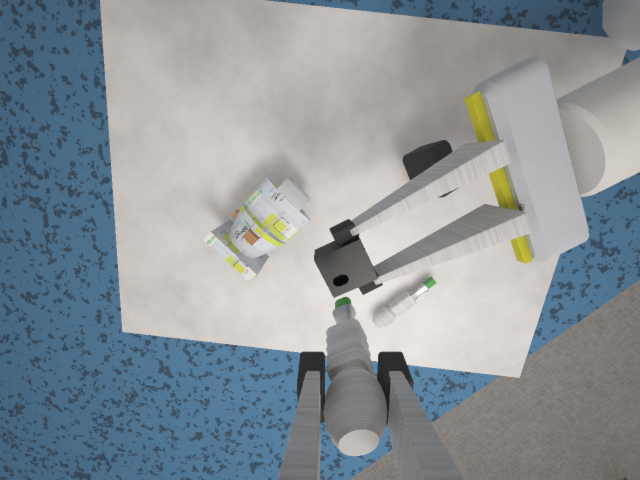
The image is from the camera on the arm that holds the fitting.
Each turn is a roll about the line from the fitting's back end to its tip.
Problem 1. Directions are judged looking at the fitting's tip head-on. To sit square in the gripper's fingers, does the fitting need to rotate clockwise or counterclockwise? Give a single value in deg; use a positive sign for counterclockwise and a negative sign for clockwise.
26

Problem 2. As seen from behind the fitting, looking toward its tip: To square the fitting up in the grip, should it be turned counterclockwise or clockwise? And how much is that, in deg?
Clockwise, 26°

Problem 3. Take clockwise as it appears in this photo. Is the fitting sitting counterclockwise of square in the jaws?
Yes
